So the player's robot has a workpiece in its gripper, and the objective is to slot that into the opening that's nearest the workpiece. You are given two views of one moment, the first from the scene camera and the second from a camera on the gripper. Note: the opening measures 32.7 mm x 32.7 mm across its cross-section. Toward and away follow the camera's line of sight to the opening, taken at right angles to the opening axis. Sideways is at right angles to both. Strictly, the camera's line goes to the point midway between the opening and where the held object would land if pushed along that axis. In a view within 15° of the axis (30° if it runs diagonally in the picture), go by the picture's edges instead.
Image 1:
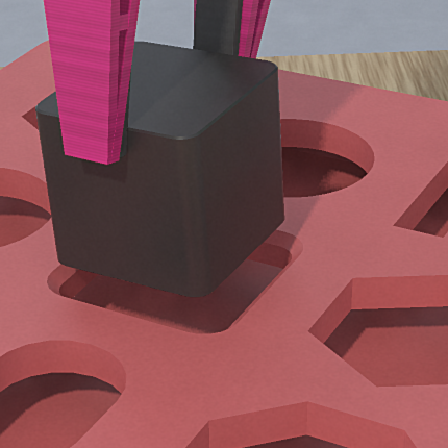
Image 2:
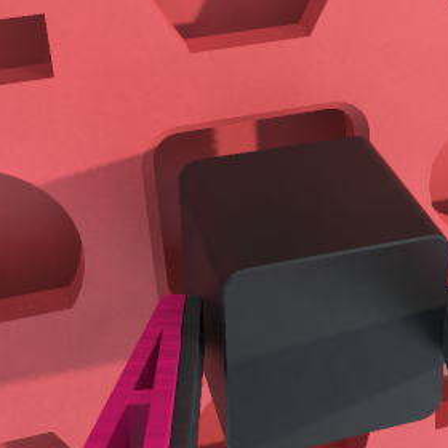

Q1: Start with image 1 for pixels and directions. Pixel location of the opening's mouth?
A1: (176, 263)
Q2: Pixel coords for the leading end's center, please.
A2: (172, 239)
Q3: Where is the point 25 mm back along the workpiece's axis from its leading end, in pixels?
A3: (159, 108)
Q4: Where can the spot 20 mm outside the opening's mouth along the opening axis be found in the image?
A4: (173, 162)
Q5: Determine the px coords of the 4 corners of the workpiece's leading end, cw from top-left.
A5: (50, 263), (144, 184), (291, 216), (204, 302)
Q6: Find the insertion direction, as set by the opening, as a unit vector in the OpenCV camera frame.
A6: [0.04, 0.82, 0.56]
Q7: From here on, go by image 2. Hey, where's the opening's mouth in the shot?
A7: (263, 217)
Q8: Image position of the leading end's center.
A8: (279, 233)
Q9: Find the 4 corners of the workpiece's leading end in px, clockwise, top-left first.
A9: (176, 161), (373, 132), (368, 295), (187, 331)
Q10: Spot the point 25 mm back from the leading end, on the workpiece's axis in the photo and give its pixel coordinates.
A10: (330, 332)
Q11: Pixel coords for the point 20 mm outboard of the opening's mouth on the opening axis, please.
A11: (296, 284)
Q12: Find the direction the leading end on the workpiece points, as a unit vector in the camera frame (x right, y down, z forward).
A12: [-0.30, -0.38, 0.88]
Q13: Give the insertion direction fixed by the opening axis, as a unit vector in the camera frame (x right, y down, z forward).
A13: [-0.27, -0.34, 0.90]
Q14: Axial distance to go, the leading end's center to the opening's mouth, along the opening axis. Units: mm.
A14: 5.4 mm
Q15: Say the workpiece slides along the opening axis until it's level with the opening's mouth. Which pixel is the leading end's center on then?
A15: (270, 216)
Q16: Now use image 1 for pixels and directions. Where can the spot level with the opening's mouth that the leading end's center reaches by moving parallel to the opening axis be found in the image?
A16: (173, 266)
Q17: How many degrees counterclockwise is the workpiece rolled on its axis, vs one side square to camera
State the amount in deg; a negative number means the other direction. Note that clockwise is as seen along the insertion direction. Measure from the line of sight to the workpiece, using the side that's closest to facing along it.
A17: -34
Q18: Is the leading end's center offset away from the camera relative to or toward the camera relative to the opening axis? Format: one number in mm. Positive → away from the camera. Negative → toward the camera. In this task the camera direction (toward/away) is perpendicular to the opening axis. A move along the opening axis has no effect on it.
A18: -1.0
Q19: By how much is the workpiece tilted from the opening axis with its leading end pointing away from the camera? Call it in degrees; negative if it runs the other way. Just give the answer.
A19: 0
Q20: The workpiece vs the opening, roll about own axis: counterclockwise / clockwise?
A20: Clockwise
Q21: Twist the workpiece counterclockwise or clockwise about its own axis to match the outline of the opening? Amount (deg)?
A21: Counterclockwise, 2 degrees
